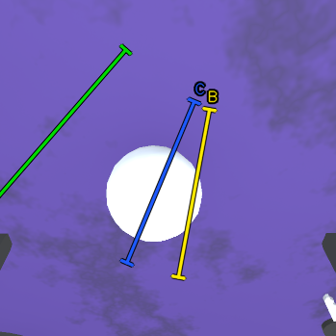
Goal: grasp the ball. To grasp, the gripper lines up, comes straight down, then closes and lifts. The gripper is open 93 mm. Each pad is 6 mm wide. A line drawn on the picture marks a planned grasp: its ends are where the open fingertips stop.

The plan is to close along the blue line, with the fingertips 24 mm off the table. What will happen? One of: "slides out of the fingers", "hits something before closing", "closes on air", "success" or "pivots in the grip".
success
